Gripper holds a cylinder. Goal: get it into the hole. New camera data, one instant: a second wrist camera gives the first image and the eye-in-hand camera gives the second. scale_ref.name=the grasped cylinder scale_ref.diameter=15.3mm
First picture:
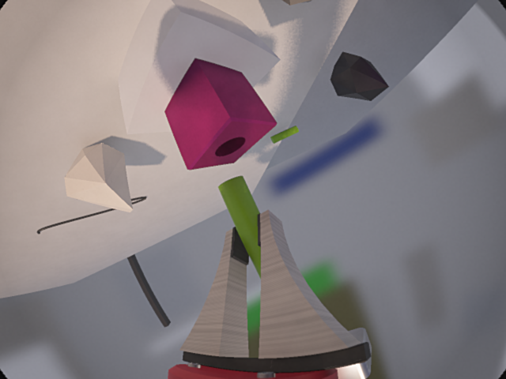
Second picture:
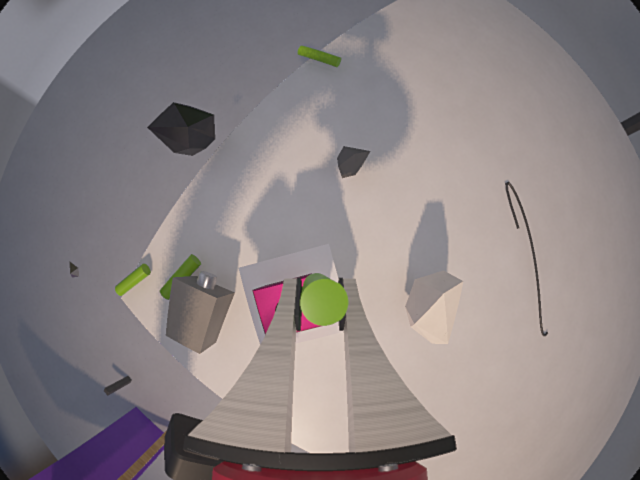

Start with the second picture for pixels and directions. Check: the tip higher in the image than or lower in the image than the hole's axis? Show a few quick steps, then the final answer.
Tip at x=316, y=286, hole at x=287, y=311
Gap along the axis ≈ 9.4 mm
Pushed straight in, it lands at x=316, y=285
Its miss has a component of 26.3 px toward the top of the picture
Scale that way ≈ 1.67 px/mm
Offset = 26.3 / 1.67 = 15.7 mm
So: higher
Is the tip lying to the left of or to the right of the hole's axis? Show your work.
Tip at x=316, y=286, hole at x=287, y=311
Gap along the axis ≈ 9.4 mm
Pushed straight in, it lands at x=316, y=285
Its miss has a component of 29.3 px to the right
Scale that way ≈ 1.69 px/mm
Offset = 29.3 / 1.69 = 17.3 mm
So: right
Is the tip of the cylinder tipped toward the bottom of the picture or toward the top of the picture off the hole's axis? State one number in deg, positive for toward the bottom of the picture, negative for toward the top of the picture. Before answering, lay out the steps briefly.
Tip at x=316, y=286
50 mm back along its center line: x=323, y=299
If it were straight, that would be at x=314, y=299
The difference has a component of 0.1 px toward the bottom of the picture
At about 2.84 px/mm, that's 0.1 / 2.84 = 0.0 mm
Its tail end leans asin(0.0 / 50) = 0° that way
So: 0
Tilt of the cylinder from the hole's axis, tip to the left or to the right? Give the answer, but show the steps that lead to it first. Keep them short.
Tip at x=316, y=286
50 mm back along its center line: x=323, y=299
If it were straight, that would be at x=314, y=299
The difference has a component of 8.2 px to the right
At about 2.9 px/mm, that's 8.2 / 2.9 = 2.8 mm
Its tail end leans asin(2.8 / 50) = 3° that way, so its tip points to the left
So: left
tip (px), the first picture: x=230, y=182
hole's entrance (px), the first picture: x=230, y=147
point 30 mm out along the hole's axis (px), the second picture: x=279, y=322
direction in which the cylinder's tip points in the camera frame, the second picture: [-0.06, 0.10, 0.99]
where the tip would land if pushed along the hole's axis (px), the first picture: x=223, y=167
